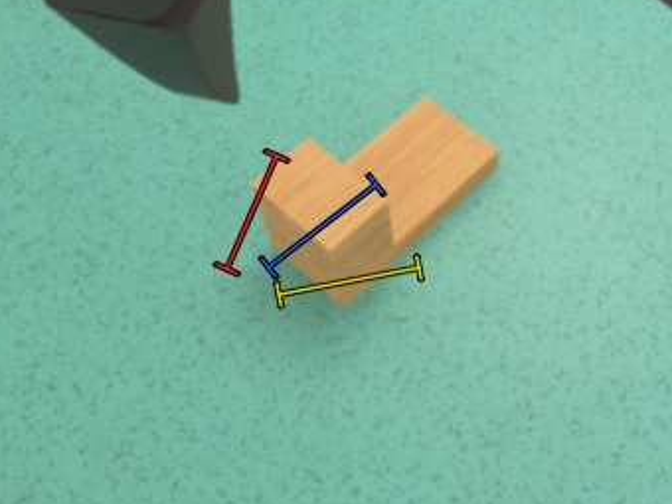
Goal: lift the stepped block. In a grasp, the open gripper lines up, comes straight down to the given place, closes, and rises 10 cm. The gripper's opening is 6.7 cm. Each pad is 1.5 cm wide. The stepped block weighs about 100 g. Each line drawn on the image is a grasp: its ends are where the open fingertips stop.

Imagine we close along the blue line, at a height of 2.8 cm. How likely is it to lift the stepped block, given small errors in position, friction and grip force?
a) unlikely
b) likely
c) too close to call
b
